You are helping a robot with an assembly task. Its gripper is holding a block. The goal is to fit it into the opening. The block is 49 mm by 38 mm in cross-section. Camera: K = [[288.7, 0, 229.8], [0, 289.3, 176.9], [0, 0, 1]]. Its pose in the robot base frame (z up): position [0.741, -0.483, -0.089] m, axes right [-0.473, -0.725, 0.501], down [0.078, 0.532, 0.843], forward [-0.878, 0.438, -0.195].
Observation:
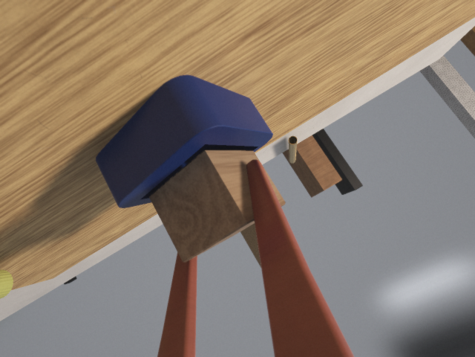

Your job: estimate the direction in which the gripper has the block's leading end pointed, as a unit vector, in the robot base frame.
[0.00, 0.00, -1.00]

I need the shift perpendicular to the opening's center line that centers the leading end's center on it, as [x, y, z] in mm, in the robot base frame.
[0.0, 0.0, 0.0]

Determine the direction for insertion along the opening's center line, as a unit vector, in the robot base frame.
[0.00, 0.00, -1.00]

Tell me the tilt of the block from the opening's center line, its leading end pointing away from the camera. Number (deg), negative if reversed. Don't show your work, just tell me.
0

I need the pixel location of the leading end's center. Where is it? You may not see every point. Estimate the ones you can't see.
[205, 170]

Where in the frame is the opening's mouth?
[205, 170]

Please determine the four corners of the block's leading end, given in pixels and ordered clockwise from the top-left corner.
[150, 194], [204, 150], [251, 150], [206, 184]

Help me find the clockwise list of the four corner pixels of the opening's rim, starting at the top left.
[139, 199], [205, 144], [258, 146], [205, 187]

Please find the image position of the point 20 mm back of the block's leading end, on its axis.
[224, 204]

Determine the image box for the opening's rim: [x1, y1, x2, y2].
[139, 144, 258, 199]

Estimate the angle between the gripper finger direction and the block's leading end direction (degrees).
42

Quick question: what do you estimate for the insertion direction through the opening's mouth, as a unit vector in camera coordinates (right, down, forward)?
[-0.50, -0.84, 0.20]

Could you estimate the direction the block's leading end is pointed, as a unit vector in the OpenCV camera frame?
[-0.50, -0.84, 0.20]

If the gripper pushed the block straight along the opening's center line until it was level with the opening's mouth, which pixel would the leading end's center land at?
[205, 170]

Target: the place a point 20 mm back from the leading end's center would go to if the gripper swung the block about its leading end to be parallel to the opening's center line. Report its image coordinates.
[224, 204]
